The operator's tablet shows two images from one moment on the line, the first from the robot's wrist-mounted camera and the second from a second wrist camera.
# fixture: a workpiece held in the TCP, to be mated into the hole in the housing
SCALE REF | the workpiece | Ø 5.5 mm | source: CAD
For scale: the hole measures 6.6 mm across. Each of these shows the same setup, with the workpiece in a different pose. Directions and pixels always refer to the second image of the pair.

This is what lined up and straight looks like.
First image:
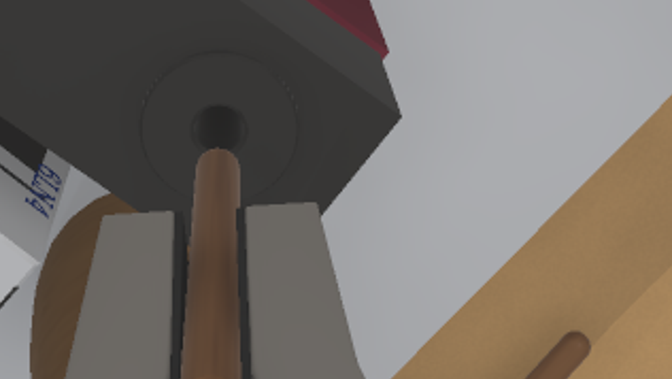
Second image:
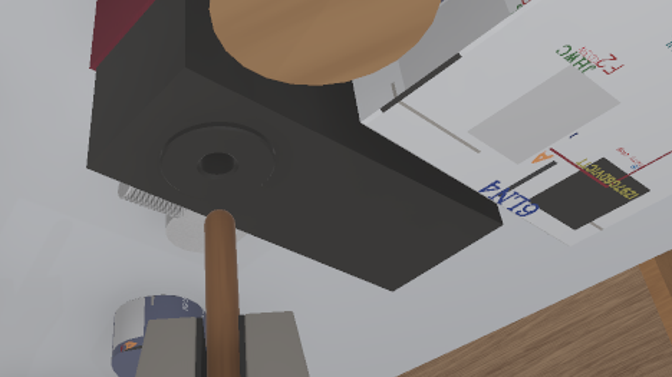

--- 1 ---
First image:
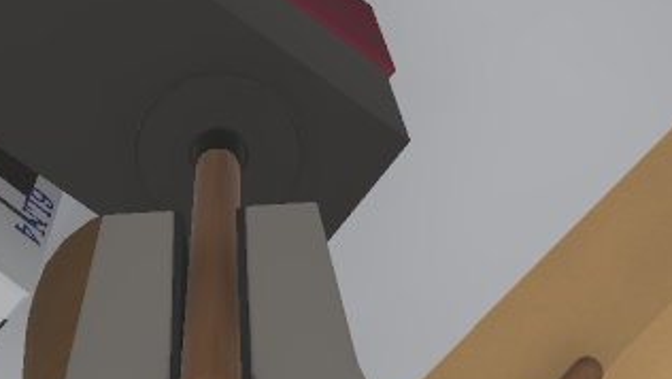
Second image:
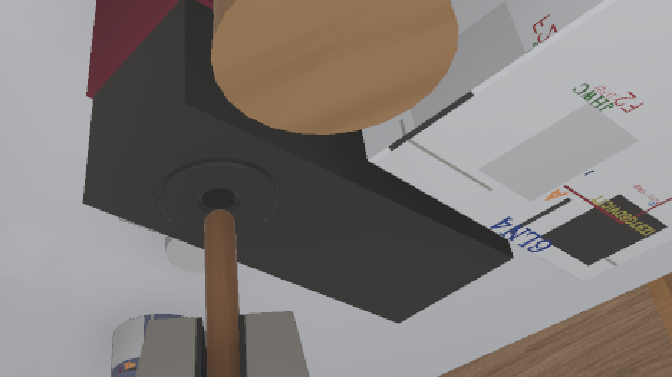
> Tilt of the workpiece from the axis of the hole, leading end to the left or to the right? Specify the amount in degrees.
0 deg
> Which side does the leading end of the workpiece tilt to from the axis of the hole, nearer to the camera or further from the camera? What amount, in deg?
0 deg
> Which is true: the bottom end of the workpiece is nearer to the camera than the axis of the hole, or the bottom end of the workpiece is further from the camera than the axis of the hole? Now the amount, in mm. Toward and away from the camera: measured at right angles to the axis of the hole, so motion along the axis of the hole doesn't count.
further, 0.1 mm

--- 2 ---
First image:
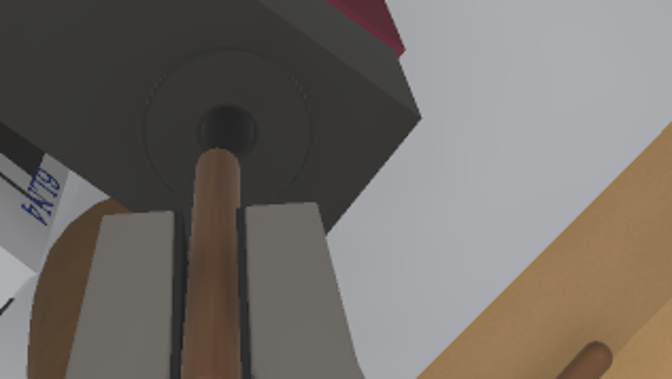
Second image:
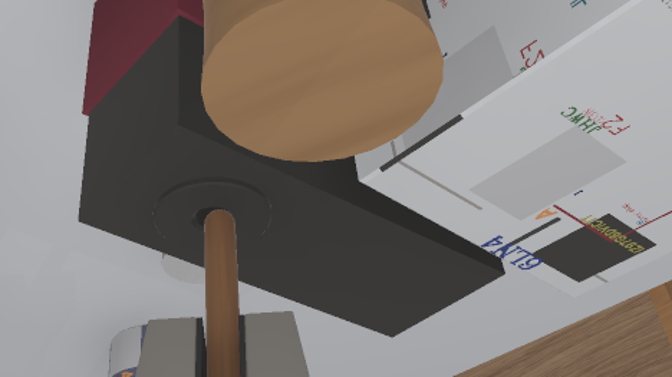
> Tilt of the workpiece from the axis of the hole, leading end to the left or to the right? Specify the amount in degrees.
0 deg
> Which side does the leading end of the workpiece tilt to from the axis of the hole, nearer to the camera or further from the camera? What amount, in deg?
0 deg
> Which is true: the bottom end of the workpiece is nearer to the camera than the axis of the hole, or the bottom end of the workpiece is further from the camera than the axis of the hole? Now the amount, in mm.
nearer, 3.5 mm

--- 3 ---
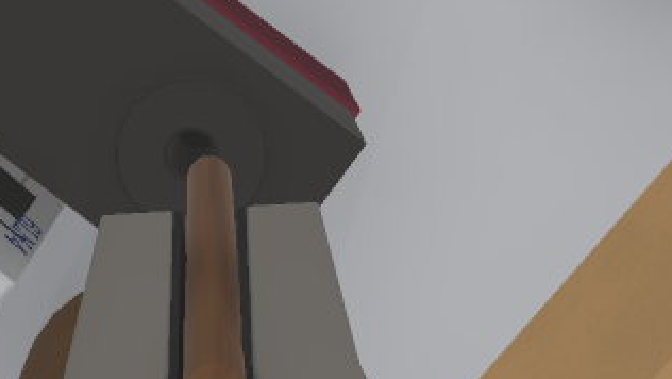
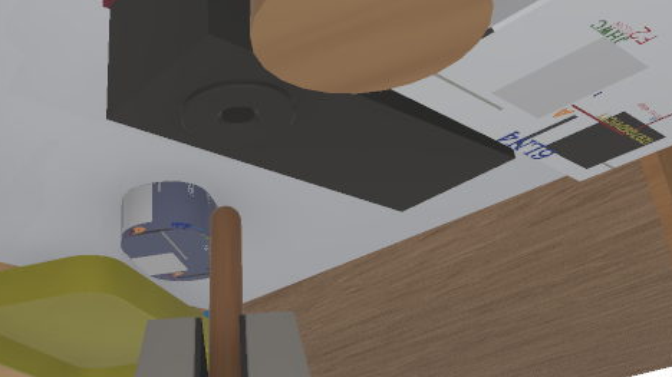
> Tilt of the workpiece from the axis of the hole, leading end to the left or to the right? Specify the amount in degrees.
right, 2 deg
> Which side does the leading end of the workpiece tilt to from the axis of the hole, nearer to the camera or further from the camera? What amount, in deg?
further, 9 deg
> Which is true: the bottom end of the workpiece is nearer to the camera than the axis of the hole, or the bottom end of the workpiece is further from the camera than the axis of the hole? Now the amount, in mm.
further, 1.5 mm

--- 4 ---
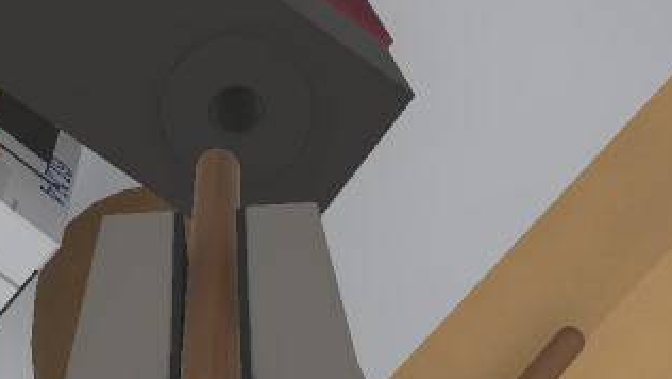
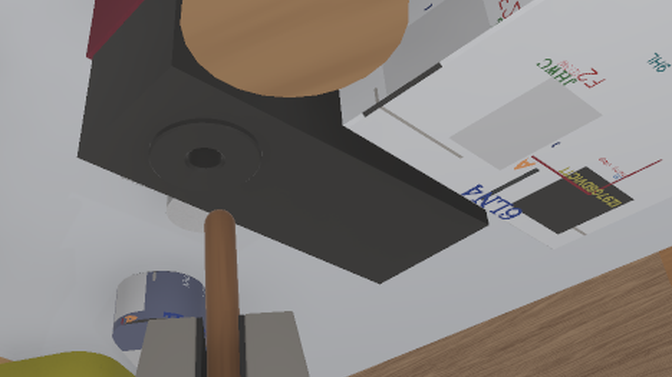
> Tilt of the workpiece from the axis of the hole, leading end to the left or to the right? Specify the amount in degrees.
left, 2 deg
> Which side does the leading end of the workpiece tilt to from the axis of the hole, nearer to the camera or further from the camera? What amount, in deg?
further, 2 deg
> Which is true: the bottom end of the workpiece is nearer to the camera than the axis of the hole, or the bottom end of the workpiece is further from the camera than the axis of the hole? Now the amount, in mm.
nearer, 2.2 mm
